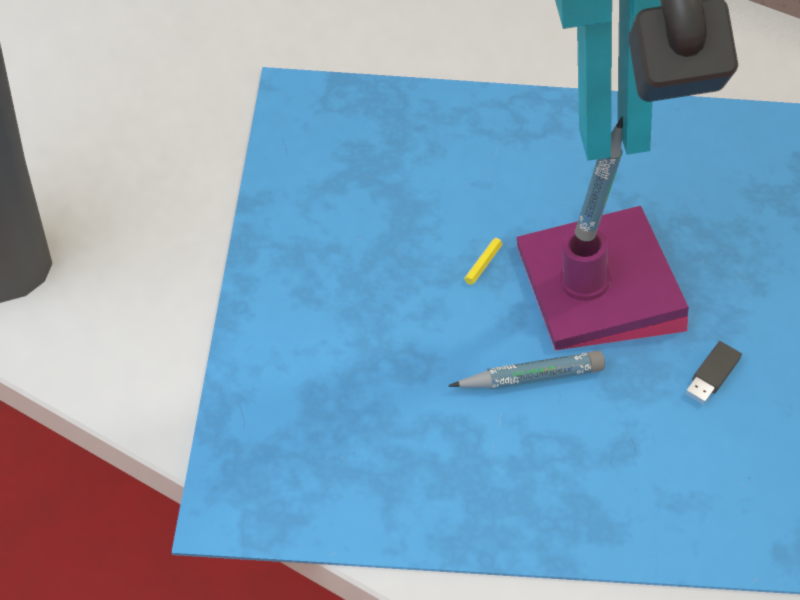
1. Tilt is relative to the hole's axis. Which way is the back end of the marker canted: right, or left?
It's canted right.
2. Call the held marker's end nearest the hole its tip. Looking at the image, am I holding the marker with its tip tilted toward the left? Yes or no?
Yes
